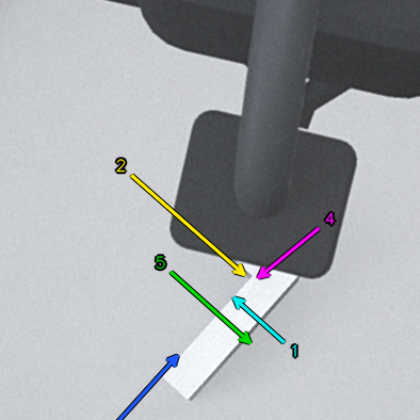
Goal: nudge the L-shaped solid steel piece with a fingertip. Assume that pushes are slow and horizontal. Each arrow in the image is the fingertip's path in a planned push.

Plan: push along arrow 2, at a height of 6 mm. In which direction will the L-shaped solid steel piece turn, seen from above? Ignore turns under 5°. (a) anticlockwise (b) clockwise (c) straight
b
